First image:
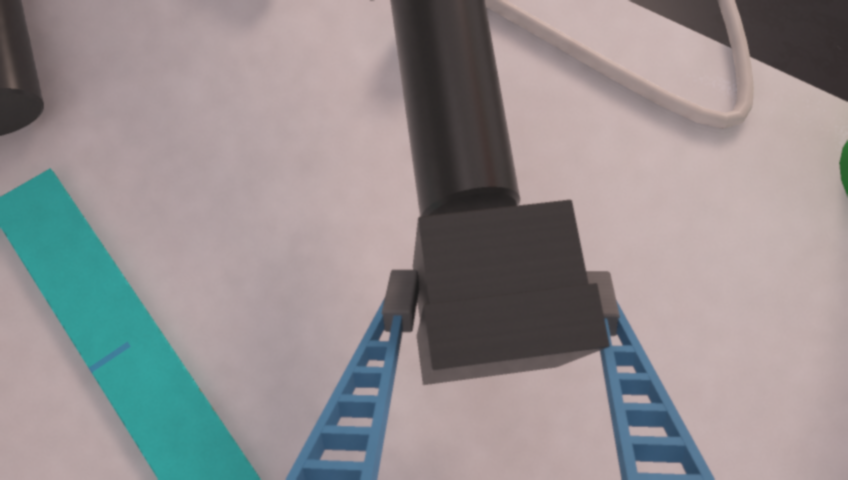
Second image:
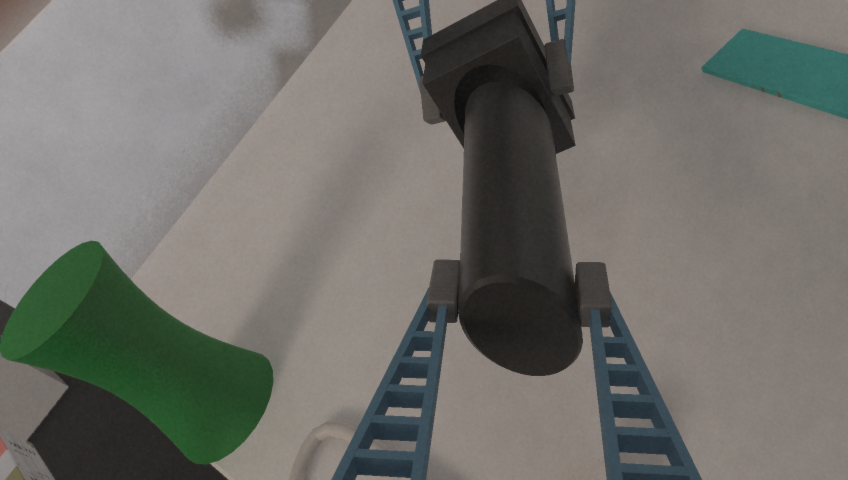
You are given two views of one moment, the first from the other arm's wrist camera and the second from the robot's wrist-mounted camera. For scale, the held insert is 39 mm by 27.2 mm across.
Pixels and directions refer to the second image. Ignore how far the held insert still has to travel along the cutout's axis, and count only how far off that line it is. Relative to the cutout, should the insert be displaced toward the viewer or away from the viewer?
Toward the viewer
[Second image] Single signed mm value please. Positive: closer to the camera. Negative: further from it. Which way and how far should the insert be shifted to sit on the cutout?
0.6
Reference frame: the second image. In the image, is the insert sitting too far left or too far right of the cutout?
Right
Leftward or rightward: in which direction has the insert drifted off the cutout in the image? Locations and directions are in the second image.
Rightward
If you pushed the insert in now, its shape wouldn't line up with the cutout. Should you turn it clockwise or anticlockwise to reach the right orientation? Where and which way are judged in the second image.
Turn it clockwise.
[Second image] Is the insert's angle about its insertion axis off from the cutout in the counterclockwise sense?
Yes.
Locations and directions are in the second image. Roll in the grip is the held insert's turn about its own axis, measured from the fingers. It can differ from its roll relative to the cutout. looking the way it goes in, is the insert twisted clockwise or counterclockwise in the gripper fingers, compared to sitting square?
counterclockwise
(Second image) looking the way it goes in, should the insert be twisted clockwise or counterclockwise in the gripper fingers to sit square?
clockwise
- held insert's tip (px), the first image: [470, 215]
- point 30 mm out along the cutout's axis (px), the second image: [503, 162]
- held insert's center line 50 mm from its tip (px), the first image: [444, 53]
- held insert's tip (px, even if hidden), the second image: [509, 126]
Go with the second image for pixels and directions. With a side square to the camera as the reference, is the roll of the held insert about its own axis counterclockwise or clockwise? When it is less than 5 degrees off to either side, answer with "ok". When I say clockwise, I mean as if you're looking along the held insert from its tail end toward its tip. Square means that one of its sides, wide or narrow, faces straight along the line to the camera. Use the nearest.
counterclockwise
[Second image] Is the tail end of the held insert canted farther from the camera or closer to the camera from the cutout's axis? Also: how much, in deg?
0 degrees
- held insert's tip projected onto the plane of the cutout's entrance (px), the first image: [473, 238]
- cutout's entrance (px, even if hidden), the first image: [482, 235]
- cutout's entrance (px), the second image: [501, 116]
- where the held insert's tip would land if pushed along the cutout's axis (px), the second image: [508, 117]
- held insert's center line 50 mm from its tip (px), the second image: [514, 213]
